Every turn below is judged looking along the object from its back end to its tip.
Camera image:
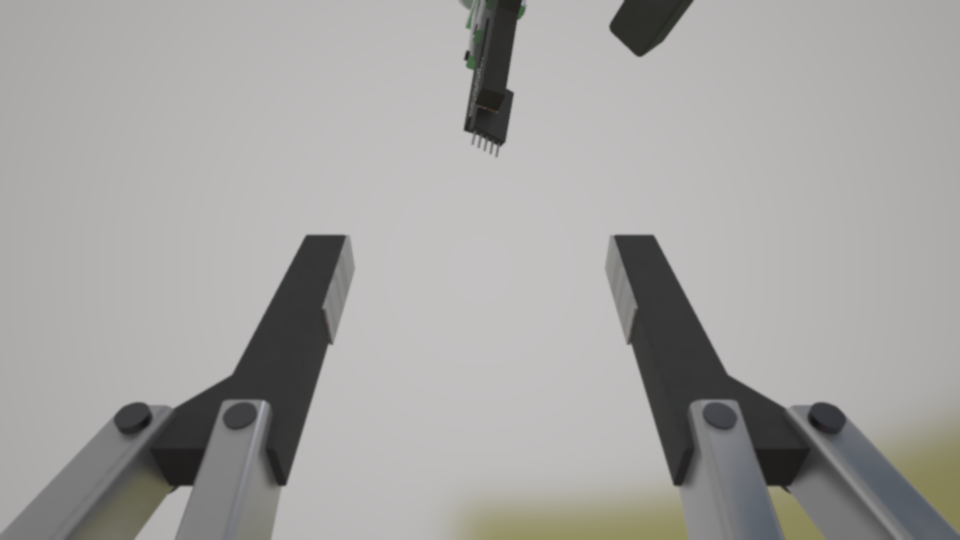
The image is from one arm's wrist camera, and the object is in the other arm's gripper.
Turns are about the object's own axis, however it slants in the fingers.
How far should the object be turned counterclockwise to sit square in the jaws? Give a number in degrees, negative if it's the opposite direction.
-14
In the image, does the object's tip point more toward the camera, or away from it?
toward
